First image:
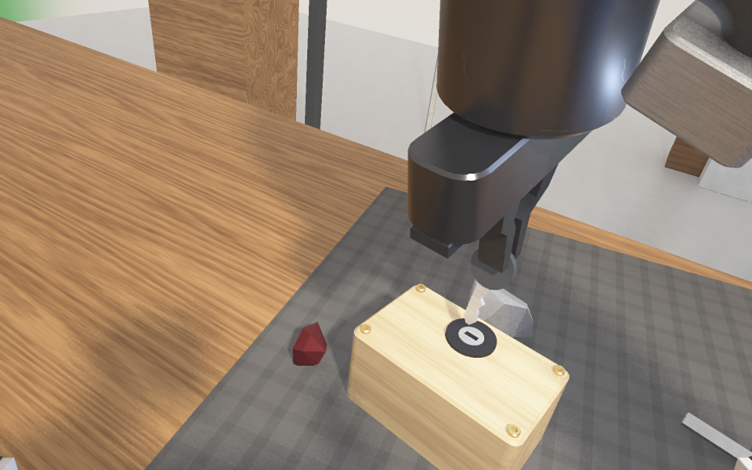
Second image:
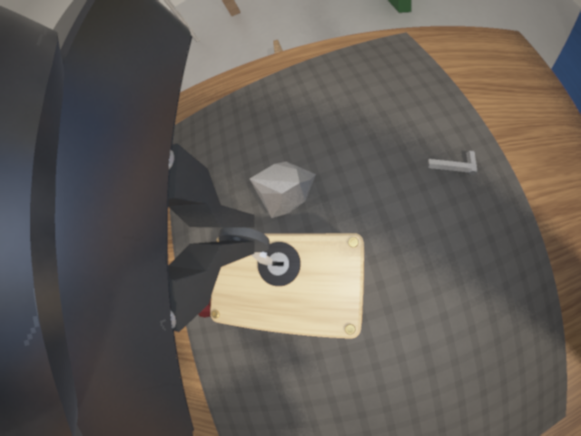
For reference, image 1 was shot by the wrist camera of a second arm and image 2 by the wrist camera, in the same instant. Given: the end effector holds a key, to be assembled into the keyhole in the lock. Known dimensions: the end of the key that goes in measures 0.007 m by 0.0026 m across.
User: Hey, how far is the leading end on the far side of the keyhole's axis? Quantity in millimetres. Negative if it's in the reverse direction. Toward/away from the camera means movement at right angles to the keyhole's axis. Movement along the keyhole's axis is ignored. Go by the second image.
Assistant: 3.2

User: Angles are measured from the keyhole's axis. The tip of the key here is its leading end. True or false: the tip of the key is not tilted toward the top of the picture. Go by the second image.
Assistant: True

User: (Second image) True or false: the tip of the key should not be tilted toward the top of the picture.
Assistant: False

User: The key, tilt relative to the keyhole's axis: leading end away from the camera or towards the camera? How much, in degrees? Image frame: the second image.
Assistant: 1° away
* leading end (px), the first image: (468, 322)
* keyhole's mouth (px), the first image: (471, 335)
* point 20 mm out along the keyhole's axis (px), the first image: (480, 306)
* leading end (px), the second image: (268, 262)
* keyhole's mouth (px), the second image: (277, 263)
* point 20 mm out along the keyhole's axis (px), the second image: (264, 260)
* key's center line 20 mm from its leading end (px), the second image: (255, 250)
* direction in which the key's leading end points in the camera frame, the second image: [0.23, 0.43, 0.88]
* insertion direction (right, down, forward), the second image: [0.29, 0.25, 0.92]
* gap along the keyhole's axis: 6.8 mm
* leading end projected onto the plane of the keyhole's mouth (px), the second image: (272, 263)
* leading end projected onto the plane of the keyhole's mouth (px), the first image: (465, 332)

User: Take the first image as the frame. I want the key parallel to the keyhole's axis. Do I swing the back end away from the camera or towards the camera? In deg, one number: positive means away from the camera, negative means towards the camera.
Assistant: -9
